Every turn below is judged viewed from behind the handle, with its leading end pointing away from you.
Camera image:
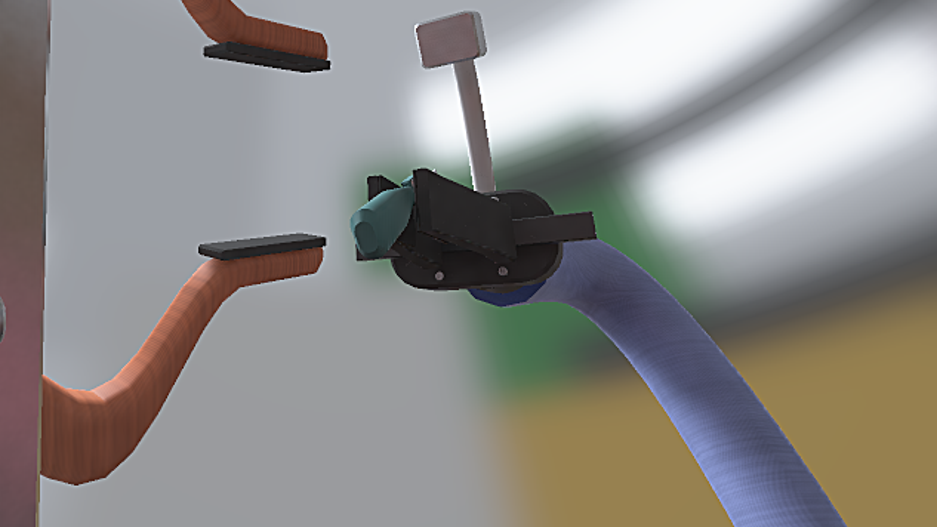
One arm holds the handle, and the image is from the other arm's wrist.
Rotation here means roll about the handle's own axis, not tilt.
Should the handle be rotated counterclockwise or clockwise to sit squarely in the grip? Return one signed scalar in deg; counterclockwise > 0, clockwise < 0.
10
